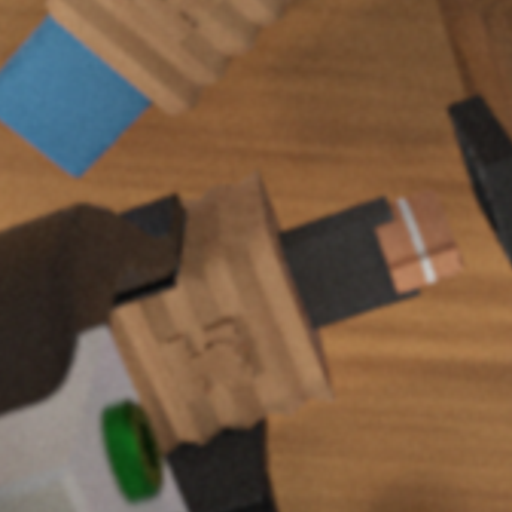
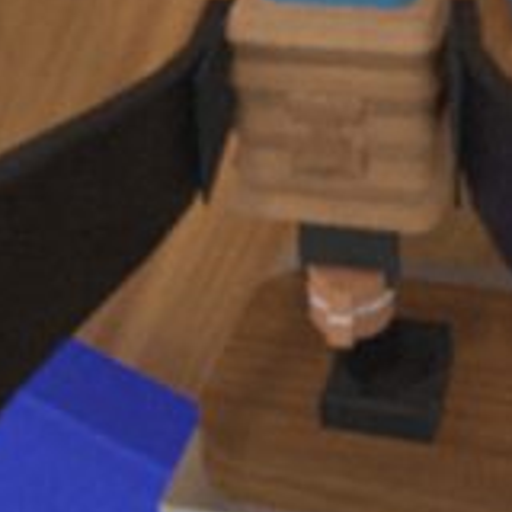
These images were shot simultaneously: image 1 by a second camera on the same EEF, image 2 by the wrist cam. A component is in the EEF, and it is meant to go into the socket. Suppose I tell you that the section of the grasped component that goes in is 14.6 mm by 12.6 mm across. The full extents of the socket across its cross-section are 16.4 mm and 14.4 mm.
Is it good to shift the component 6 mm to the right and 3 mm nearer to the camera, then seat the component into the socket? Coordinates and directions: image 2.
Yes. It's already straight, so go ahead.
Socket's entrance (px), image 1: (478, 186)
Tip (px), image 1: (448, 229)
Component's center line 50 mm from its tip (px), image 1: (130, 338)
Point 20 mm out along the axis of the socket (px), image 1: (343, 232)
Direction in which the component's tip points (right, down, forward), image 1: [0.93, -0.34, -0.14]
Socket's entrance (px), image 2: (389, 358)
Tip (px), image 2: (351, 313)
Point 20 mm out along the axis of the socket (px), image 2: (388, 242)
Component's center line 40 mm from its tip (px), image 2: (345, 75)
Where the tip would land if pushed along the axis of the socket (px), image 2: (351, 344)
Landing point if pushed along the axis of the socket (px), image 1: (486, 216)
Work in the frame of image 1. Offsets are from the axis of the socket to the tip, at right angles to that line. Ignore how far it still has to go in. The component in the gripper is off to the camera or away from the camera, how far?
Away from the camera, 5 mm.
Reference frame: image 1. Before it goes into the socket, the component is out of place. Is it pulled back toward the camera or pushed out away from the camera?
Pushed out
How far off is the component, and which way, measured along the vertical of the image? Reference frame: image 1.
4 mm toward the bottom
